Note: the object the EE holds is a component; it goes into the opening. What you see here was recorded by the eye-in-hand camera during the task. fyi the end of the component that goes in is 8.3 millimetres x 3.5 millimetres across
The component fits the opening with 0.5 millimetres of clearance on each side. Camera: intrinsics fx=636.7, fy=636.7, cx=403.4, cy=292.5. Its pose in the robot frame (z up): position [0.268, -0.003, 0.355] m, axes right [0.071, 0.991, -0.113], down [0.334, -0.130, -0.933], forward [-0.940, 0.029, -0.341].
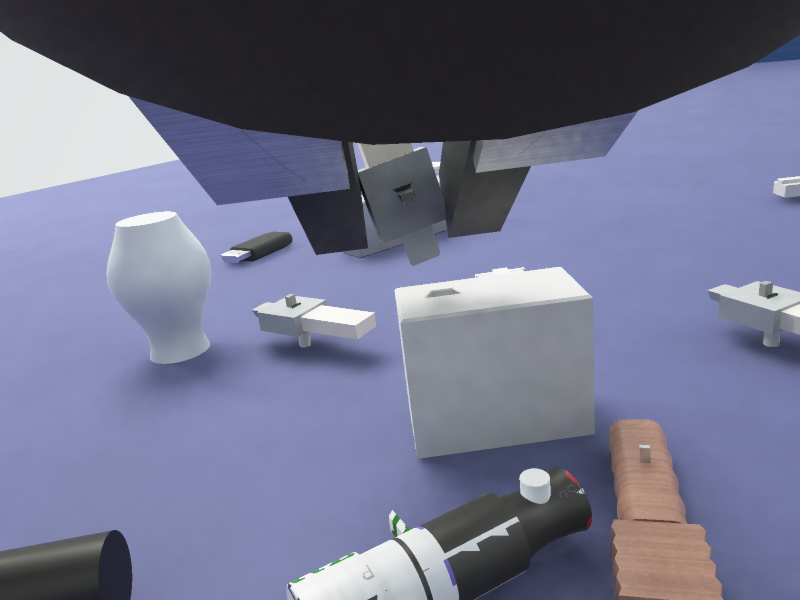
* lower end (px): [424, 259]
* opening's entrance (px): [443, 292]
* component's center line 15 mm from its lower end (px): [405, 204]
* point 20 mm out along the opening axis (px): [435, 216]
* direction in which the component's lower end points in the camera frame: [0.33, 0.91, 0.27]
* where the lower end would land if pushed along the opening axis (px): [428, 292]
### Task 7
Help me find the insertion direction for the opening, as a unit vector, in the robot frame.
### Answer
[0.00, 0.00, -1.00]
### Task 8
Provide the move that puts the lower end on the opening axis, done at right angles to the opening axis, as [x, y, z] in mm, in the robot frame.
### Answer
[1.6, 3.7, 0.0]
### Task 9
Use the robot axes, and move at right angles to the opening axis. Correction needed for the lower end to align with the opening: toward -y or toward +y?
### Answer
+y
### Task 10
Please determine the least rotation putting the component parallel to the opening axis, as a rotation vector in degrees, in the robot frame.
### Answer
[-13, 4, 0]
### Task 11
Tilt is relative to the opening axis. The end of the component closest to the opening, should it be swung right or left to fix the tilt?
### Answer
It should be swung left.
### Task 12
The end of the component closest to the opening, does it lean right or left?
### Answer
It leans right.
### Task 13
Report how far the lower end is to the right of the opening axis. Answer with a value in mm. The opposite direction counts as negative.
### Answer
-4
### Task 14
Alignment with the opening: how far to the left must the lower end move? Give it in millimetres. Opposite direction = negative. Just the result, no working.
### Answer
-4
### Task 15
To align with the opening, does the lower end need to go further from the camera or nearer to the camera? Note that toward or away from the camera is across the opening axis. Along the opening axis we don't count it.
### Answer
nearer
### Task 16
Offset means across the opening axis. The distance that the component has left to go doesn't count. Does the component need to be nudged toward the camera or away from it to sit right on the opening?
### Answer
Toward it
